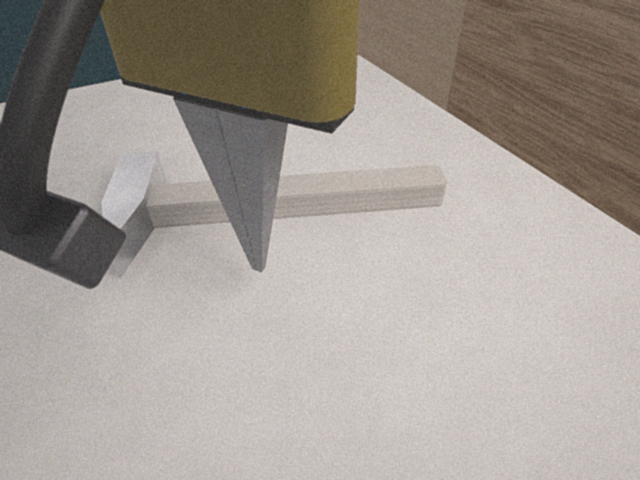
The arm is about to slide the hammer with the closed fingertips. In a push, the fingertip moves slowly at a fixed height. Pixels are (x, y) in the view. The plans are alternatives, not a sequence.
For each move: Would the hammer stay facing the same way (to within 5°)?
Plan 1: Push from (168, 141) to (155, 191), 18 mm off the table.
Yes.
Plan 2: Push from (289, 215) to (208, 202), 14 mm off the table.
No.
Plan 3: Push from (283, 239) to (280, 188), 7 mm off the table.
No.
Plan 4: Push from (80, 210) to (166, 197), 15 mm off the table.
Yes.
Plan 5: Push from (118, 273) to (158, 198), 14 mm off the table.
Yes.
